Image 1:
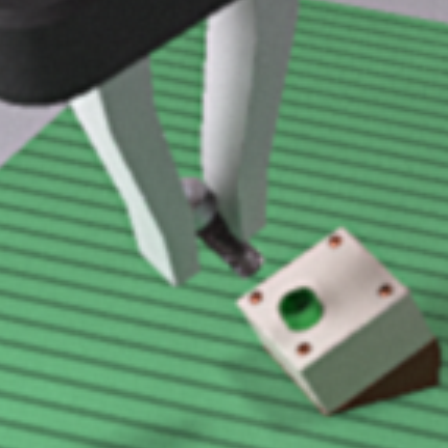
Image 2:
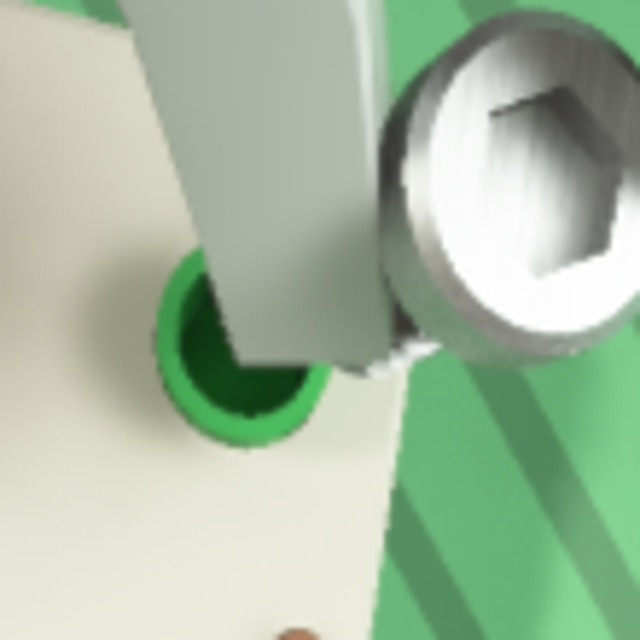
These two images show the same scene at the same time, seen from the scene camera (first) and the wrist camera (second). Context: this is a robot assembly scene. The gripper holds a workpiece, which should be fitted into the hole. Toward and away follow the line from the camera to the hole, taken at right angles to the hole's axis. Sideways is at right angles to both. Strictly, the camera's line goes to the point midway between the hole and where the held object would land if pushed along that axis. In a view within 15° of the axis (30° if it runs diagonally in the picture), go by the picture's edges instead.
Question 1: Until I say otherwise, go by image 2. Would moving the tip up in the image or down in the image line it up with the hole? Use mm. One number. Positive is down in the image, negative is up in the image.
-0.1

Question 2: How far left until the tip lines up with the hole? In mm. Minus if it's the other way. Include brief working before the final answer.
Tip at [357, 293], hole at [245, 338]
Gap along the axis ≈ 23.0 mm
Pushed straight in, it lands at [331, 342]
Its miss has a component of 85.9 px right
Scale that way ≈ 13.36 px/mm
Offset = 85.9 / 13.36 = 6.4 mm
=> 6.4

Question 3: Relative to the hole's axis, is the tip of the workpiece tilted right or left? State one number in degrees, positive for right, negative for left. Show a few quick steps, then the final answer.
Tip at [357, 293]
30 mm back along its center line: [509, 206]
If it were straight, that would be at [404, 204]
The difference has a component of 105.8 px right
At about 18.1 px/mm, that's 105.8 / 18.1 = 5.8 mm
Its tail end leans asin(5.8 / 30) = 11° that way, so its tip points left
=> -11

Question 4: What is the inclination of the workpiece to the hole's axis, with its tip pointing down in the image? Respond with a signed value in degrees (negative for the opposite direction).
0
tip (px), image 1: [250, 265]
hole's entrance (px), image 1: [296, 302]
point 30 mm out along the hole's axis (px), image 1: [256, 235]
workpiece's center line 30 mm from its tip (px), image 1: [193, 209]
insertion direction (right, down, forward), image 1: [0.30, 0.60, 0.74]
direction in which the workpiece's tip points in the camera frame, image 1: [0.42, 0.45, 0.78]
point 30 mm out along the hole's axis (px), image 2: [265, 270]
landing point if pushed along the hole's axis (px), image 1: [281, 315]
